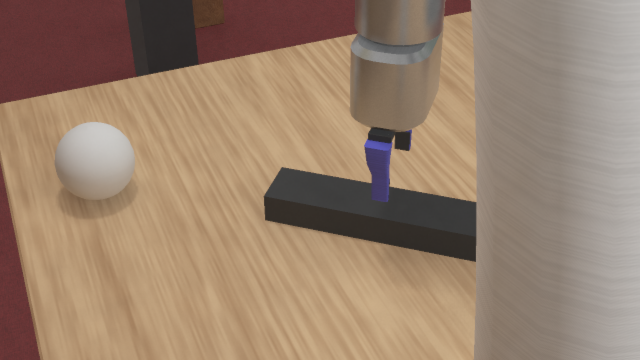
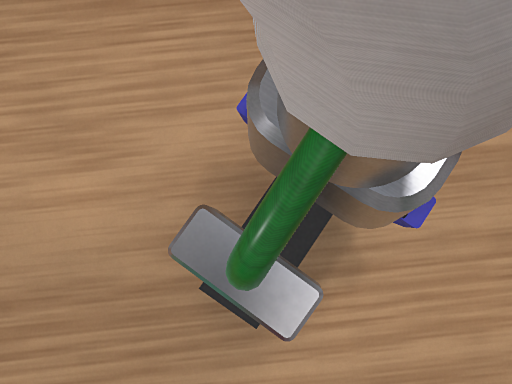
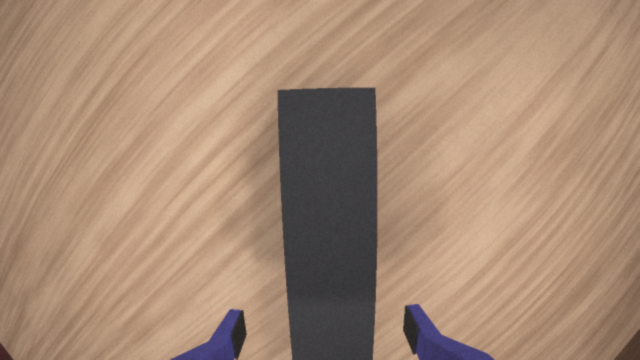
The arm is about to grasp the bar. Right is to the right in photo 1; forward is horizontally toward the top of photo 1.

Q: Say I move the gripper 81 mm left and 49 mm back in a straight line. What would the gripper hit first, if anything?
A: Nothing
